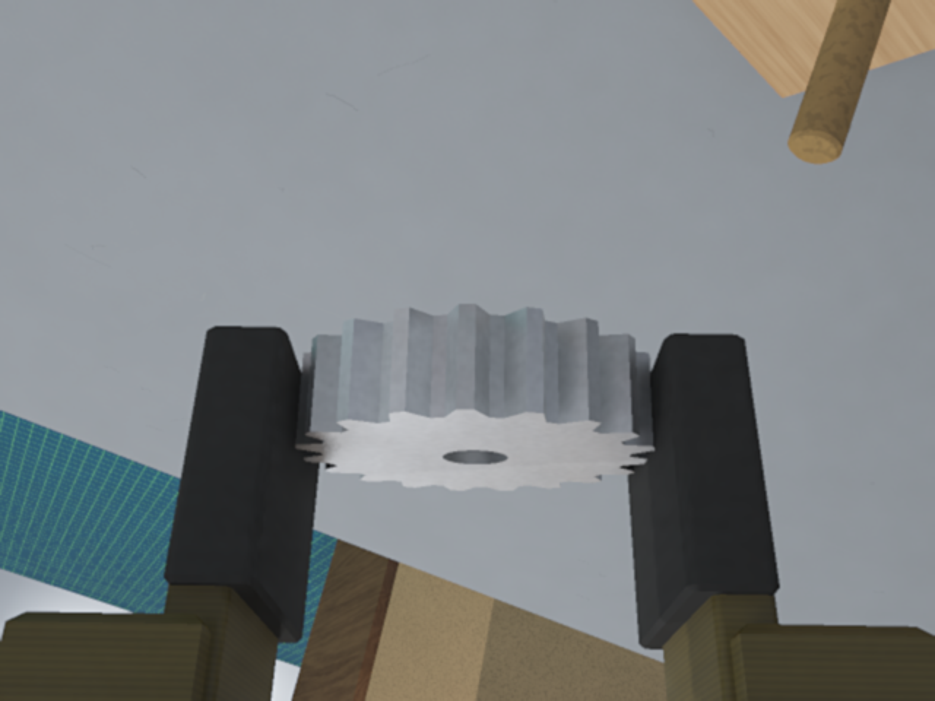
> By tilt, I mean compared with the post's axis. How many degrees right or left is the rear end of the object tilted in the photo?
22° right.
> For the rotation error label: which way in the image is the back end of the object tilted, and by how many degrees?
Right, 22°
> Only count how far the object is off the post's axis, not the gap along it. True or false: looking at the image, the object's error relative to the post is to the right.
False
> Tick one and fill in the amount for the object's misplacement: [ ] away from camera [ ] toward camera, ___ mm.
Away from camera, 4.2 mm
